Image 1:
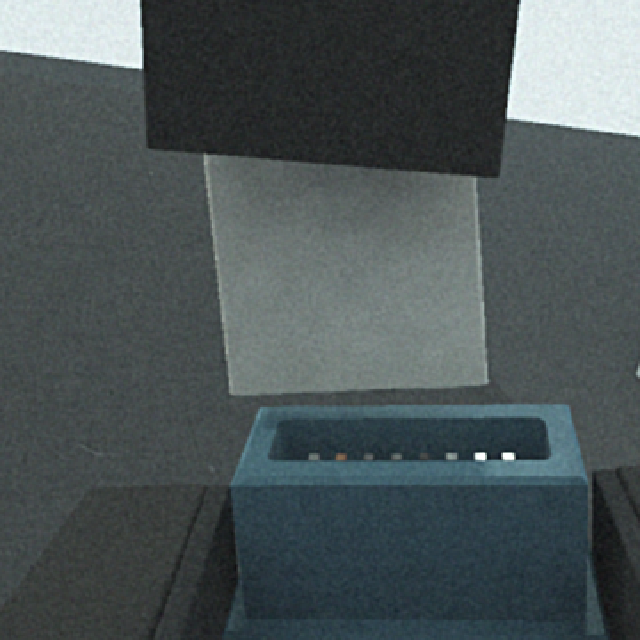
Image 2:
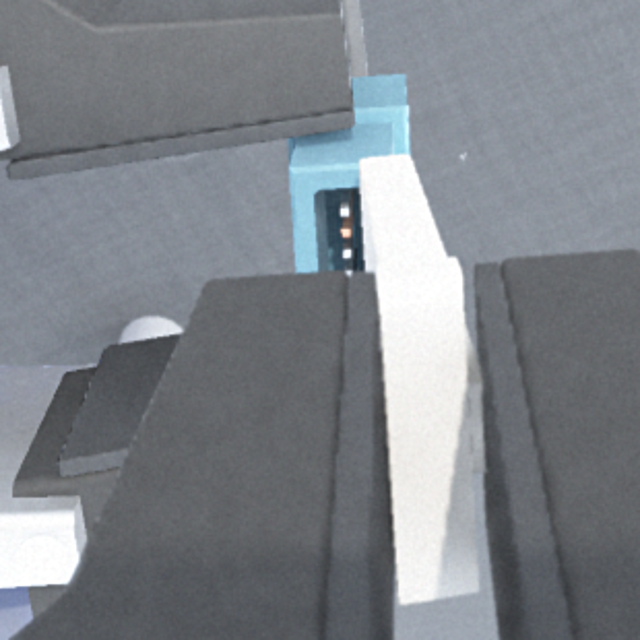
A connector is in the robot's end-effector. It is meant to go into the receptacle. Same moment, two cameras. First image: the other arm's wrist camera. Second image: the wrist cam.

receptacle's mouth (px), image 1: (409, 438)
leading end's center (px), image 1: (360, 380)
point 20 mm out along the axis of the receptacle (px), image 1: (396, 170)
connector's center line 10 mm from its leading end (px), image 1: (349, 253)
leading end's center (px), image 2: (390, 261)
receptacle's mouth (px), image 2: (348, 293)
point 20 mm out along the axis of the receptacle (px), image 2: (334, 434)
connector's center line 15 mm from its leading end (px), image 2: (409, 348)
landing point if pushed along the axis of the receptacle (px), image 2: (390, 250)
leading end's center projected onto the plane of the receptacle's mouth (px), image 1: (362, 407)

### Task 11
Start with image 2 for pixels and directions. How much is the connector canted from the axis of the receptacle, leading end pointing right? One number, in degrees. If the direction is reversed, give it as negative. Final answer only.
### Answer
-6

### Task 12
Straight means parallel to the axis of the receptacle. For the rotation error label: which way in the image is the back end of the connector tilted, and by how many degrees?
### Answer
Right, 6°

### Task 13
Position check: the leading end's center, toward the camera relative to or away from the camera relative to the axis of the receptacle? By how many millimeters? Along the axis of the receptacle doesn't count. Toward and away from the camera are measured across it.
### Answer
4 mm toward

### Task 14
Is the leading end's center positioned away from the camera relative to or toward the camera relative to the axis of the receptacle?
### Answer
toward

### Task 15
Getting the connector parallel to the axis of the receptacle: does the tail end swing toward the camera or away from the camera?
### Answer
away

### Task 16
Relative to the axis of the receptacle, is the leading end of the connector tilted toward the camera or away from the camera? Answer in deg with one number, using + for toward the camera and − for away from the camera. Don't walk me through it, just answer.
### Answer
-3

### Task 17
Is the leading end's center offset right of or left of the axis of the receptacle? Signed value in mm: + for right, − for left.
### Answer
4

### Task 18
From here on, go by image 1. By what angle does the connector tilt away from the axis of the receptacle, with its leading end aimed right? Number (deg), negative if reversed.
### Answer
1

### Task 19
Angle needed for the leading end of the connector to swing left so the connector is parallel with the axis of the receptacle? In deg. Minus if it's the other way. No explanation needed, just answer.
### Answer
1
